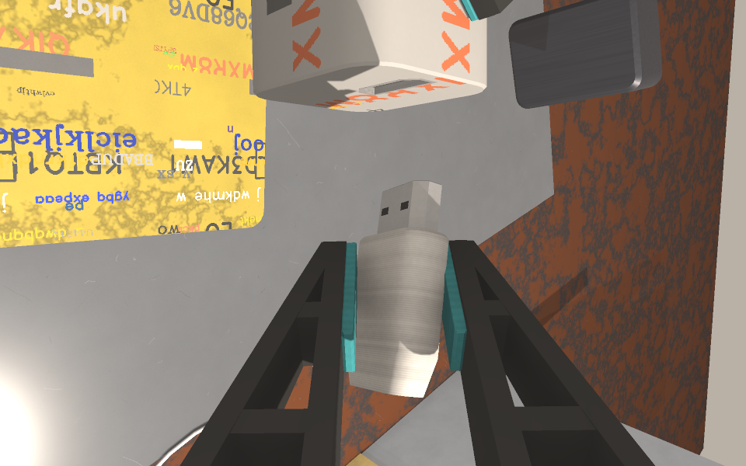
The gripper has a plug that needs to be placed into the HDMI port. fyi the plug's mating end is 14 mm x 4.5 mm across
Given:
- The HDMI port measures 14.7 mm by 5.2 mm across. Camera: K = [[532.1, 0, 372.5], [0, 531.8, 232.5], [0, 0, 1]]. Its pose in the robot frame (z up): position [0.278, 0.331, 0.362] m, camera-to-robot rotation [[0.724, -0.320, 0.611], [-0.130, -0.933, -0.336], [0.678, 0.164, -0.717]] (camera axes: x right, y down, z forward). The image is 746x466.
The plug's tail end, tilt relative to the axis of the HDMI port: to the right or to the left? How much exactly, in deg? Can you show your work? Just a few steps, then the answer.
Leading end at (407, 188)
30 mm back along its center line: (388, 360)
If it were straight, that would be at (408, 353)
The difference has a component of 20.0 px to the left
At about 5.76 px/mm, that's 20.0 / 5.76 = 3.5 mm
Its tail end leans asin(3.5 / 30) = 7° that way, so its leading end points to the right
Answer: left, 7 degrees
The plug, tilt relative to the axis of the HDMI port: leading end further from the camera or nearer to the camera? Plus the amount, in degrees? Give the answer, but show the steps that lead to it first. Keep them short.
If it were straight, the plug would be seen about 89° from end-on
It's seen about 72° from end-on
Its tail end leans 89 - 72 = 17° nearer to the camera, so its leading end points further from the camera
Answer: further, 17 degrees
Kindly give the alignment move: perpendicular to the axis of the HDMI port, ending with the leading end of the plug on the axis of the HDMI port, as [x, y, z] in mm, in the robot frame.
[1.7, -1.2, -5.7]
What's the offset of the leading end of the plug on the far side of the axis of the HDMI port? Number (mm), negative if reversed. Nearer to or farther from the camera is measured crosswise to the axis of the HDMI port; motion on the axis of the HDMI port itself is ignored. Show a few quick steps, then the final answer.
Leading end at (407, 188), HDMI port at (391, 86)
Gap along the axis ≈ 19.1 mm
Pushed straight in, it lands at (407, 80)
Its miss has a component of 6.4 px nearer to the camera
Scale that way ≈ 1.18 px/mm
Offset = 6.4 / 1.18 = 5.4 mm
Answer: -5.4
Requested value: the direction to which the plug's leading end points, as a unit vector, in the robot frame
[0.53, 0.81, -0.23]
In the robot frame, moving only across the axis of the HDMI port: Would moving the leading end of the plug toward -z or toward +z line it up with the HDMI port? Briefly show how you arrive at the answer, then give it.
Move to the right ≈ -2.7 mm, along [0.69, -0.11, 0.71]
Move further from the camera ≈ 5.4 mm, along [0.67, -0.28, -0.69]
z: -2.7 × 0.71 + 5.4 × -0.69 = -5.6 mm
Answer: -z
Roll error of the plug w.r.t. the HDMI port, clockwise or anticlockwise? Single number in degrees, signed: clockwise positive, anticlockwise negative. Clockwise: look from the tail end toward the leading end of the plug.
-13
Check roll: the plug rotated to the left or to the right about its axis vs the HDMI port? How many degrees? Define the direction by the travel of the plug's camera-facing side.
left, 13 degrees
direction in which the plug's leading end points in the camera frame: [0.12, -0.97, 0.22]
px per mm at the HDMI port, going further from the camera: 1.1
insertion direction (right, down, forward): [-0.01, -1.00, -0.07]
